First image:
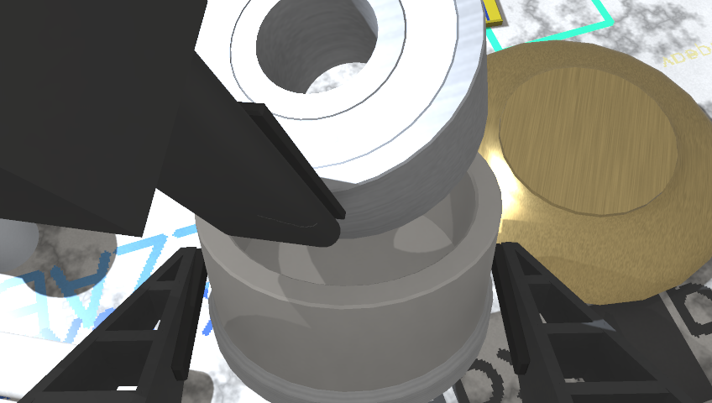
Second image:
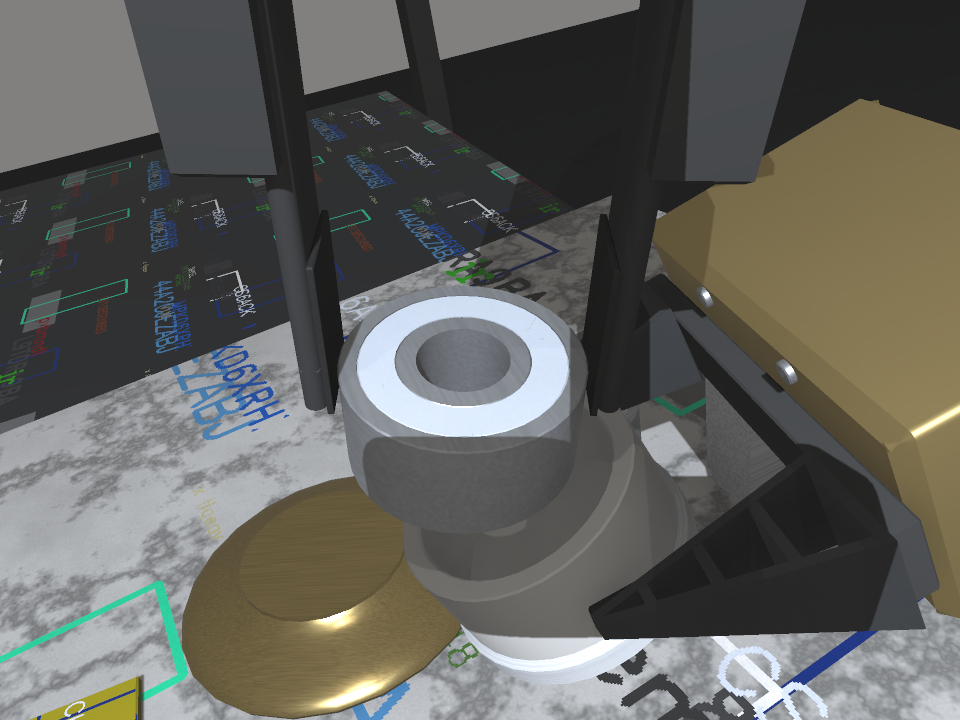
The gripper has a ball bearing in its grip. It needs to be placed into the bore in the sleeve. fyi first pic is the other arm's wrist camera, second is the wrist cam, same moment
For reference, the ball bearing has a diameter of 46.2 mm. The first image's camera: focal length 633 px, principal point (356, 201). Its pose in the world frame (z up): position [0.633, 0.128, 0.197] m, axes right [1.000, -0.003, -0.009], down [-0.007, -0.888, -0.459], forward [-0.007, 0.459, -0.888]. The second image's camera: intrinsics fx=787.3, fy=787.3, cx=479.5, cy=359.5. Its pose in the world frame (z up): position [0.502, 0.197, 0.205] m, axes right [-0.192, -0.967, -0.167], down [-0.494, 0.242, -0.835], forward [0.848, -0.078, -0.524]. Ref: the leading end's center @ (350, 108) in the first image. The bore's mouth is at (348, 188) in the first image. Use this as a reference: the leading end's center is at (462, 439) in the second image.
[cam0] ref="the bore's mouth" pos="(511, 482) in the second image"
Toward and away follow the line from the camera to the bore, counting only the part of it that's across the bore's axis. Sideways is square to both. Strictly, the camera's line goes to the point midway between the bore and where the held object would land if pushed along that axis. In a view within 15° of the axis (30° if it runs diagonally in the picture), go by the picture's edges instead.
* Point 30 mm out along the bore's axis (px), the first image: (344, 37)
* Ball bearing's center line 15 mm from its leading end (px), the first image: (328, 62)
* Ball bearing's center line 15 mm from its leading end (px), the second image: (463, 386)
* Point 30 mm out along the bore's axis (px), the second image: (435, 388)
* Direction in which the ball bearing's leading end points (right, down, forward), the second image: [-0.02, 0.75, 0.66]
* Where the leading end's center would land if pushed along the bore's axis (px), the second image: (501, 486)
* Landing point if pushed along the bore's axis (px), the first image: (351, 179)

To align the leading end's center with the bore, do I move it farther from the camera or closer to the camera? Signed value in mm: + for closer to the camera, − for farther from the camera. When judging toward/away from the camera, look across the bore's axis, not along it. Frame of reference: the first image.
+2.4

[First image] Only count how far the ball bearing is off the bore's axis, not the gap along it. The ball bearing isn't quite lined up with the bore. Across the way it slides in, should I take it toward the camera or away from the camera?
toward

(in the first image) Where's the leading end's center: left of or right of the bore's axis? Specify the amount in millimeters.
0.6 mm right

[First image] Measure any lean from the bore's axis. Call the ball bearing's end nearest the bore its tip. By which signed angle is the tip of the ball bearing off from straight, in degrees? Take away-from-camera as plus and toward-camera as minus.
+30°

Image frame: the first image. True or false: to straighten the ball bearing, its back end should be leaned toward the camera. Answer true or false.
false
